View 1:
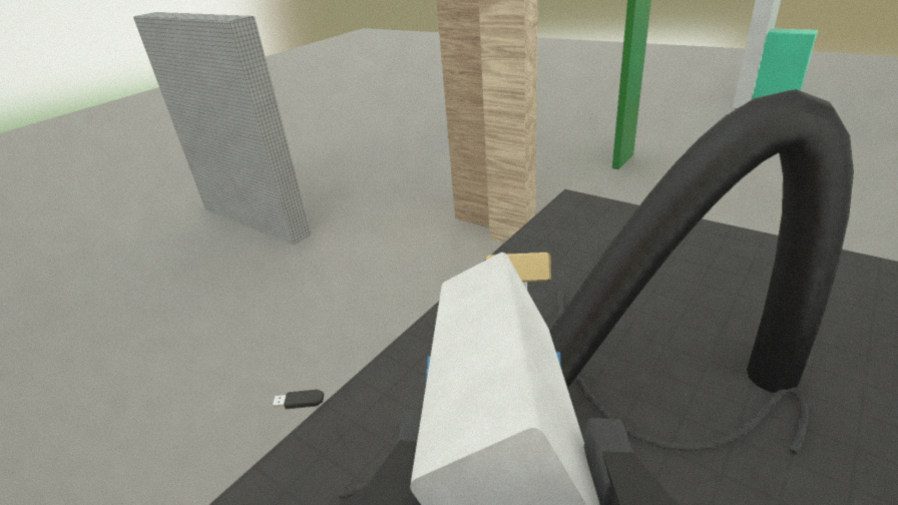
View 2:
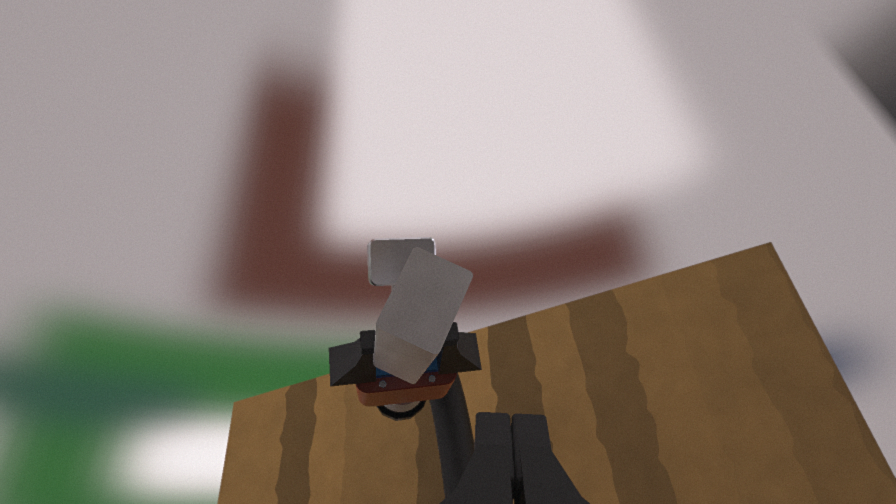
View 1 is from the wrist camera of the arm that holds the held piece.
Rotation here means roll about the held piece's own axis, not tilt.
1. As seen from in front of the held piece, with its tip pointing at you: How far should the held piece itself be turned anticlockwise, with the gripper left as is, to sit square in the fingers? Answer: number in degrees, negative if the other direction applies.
31
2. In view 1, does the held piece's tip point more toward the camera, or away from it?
Away
